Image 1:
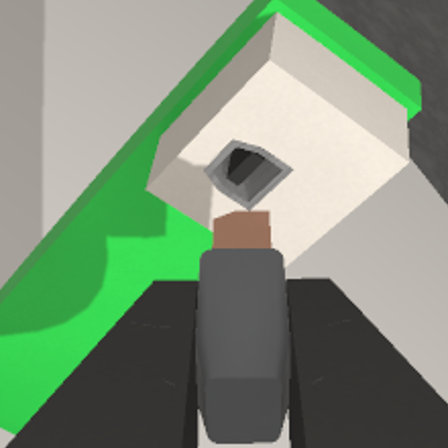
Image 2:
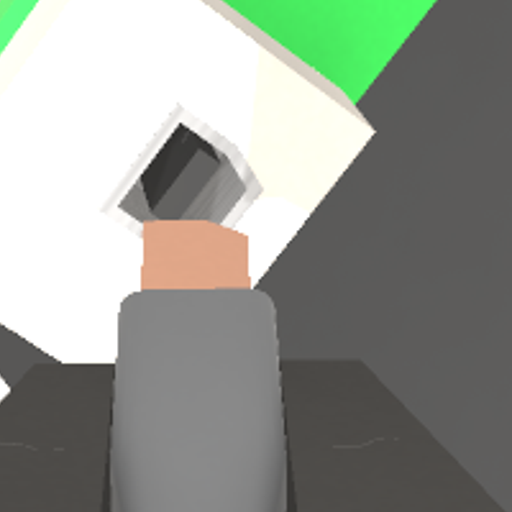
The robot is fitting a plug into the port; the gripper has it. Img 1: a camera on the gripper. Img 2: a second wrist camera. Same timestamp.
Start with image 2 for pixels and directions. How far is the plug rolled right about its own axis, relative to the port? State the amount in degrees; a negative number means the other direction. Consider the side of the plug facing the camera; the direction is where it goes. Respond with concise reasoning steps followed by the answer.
Across its tip, its midline runs from (144, 268) to (247, 267)
Matched to the port, that would run from (155, 240) to (236, 295)
So it's rolled about 39° left
So: -39

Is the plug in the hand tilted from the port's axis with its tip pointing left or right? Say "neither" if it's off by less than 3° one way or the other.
right

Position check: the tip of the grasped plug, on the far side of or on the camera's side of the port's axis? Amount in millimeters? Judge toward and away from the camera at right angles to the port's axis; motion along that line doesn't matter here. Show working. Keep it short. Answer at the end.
Image 2: tip at (195, 268), port at (187, 191)
Image 1: tip at (241, 236), port at (244, 172)
Let g be the gap along the axis, d the offset away from image 2's camera, and s the offset to the right in image 2
s ≈ -1.4 mm
In image 2 it looks 5.3 mm out along the axis: 0.31 g + 0.95 d + 0.01 s = 5.3
In image 1 it looks 8.3 mm out along the axis: 0.62 g - 0.7 d + 0.35 s = 8.3
Solving: g = 15.0 mm, d = 0.7 mm
So: far side, 0.7 mm

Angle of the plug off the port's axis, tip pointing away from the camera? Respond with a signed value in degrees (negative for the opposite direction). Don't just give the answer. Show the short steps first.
Tip at (195, 268)
20 mm back along its center line: (197, 431)
If it were straight, that would be at (234, 375)
The difference has a component of 43.0 px away from the camera
At about 14.8 px/mm, that's 43.0 / 14.8 = 2.9 mm
Its tail end leans asin(2.9 / 20) = 8° that way, so its tip points towards the camera
So: -8
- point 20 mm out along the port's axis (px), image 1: (229, 267)
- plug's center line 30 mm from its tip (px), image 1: (243, 380)
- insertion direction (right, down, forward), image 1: [0.12, -0.71, 0.69]
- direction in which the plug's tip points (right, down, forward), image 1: [0.01, -0.57, 0.82]
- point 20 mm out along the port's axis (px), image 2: (219, 276)
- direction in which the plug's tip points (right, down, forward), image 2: [0.01, -0.57, 0.82]
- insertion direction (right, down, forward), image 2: [-0.10, -0.40, 0.91]
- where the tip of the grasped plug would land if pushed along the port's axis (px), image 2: (173, 205)
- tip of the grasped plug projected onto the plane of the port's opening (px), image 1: (252, 167)

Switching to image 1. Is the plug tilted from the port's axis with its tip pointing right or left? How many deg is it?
left, 5°

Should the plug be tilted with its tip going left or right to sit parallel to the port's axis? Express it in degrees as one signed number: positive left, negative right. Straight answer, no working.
-5

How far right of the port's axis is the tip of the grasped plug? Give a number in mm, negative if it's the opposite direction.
0.9

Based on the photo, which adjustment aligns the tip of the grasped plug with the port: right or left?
left
